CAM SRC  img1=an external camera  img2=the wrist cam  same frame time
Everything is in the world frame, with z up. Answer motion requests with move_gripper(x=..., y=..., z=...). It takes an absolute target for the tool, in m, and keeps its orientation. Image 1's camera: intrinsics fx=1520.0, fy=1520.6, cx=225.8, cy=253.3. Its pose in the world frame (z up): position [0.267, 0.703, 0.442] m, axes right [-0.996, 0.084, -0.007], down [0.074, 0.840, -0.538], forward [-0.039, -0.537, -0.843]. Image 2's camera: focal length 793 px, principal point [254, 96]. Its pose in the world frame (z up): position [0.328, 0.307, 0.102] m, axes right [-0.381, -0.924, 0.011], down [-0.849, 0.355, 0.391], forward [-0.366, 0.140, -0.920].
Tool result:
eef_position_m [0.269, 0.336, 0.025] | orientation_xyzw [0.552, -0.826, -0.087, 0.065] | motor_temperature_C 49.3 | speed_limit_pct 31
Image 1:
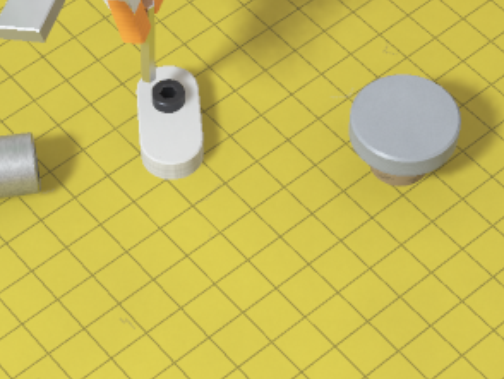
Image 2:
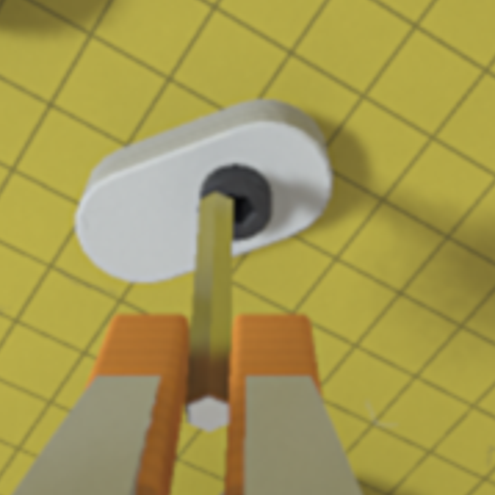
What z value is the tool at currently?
0.025
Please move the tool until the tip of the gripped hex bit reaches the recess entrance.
move_gripper(x=0.262, y=0.336, z=0.016)
